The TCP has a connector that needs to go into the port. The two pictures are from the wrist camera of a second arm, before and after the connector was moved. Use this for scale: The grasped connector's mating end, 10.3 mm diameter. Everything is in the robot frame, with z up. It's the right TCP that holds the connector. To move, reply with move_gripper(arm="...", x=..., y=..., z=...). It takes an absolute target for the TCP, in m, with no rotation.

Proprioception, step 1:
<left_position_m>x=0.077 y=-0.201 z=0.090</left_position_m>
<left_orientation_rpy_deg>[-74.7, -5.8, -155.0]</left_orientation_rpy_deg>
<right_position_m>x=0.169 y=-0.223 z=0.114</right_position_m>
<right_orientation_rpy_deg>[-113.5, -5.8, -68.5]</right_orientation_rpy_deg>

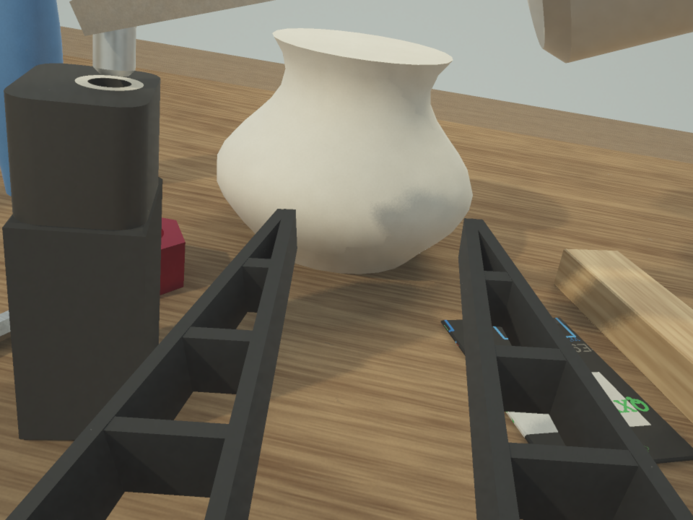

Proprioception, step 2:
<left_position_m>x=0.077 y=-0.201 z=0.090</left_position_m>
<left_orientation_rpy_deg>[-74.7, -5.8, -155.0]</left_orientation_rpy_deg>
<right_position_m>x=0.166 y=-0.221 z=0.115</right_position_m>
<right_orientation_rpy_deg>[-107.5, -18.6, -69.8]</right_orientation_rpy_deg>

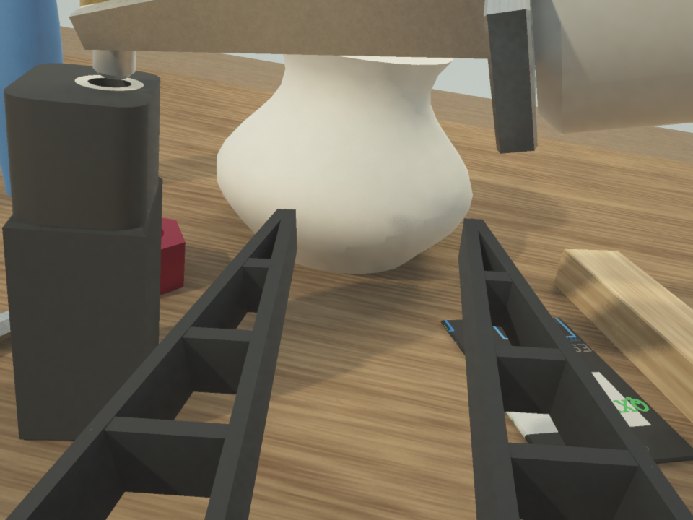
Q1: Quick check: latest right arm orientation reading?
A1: [-107.5, -18.6, -69.8]

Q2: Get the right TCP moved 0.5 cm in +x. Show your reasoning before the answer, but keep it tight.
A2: Now at x=0.166 y=-0.221 z=0.115
Move by x=0.005 y=0.000 z=0.000
x: 0.166 + 0.005 = 0.171
y: -0.221 + 0.000 = -0.221
z: 0.115 + 0.000 = 0.115
=> move_gripper(arm="right", x=0.171, y=-0.221, z=0.115)
